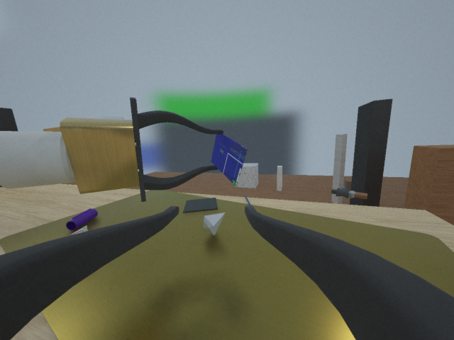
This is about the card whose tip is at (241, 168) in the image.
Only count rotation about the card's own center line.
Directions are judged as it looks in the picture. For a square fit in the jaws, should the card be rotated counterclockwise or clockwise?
Counterclockwise

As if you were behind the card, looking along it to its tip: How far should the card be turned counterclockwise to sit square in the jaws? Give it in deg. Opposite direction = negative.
-6

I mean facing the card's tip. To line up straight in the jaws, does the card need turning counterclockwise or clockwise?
Counterclockwise
